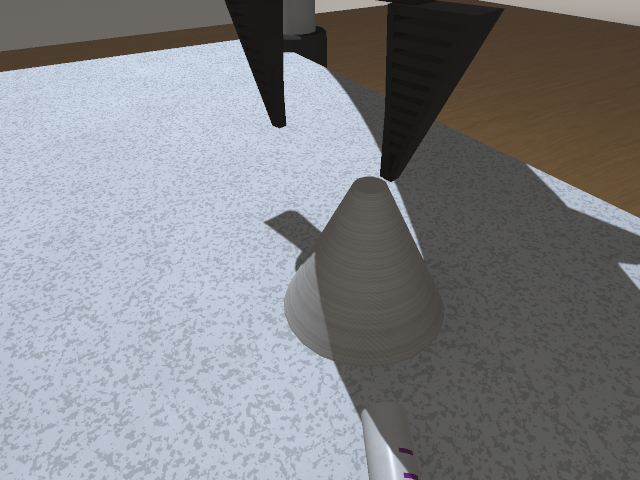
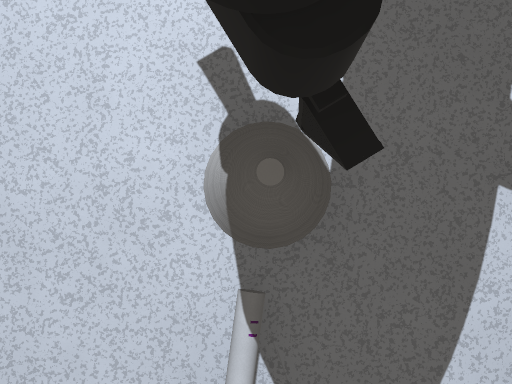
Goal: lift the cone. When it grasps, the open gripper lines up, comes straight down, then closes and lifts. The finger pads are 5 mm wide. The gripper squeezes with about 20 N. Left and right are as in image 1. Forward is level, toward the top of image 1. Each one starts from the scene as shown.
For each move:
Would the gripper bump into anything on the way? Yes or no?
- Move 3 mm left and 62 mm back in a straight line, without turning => Yes
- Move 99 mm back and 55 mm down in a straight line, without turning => Yes
